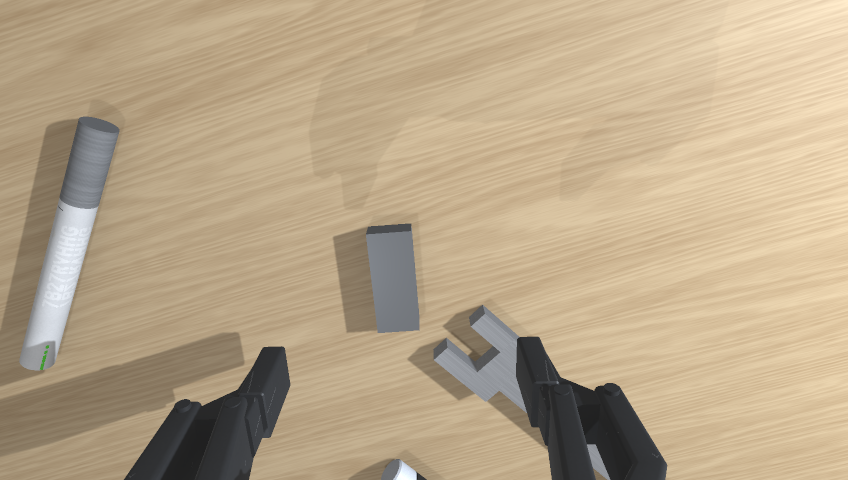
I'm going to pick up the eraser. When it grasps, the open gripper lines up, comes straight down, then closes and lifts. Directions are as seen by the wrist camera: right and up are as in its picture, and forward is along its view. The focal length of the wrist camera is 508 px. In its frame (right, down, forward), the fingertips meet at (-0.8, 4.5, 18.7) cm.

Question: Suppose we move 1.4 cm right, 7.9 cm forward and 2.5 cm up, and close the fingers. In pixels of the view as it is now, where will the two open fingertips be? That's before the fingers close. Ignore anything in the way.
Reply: (355, 280) and (515, 274)

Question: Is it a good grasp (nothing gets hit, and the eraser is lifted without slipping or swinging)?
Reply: Yes.

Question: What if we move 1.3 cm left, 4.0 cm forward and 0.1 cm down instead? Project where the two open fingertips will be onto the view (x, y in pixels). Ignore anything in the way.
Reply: (282, 345) and (470, 338)

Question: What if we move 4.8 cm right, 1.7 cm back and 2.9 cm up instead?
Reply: (417, 291) and (668, 281)

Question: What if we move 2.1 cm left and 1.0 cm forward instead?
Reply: (241, 360) and (458, 351)

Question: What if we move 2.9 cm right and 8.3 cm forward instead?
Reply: (384, 327) and (541, 321)

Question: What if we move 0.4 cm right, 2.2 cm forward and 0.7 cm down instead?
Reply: (311, 371) and (515, 363)

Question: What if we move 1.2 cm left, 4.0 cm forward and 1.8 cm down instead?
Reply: (285, 383) and (473, 376)

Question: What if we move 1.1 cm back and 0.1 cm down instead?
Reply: (279, 376) and (522, 367)

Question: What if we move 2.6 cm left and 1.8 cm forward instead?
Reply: (235, 355) and (443, 347)
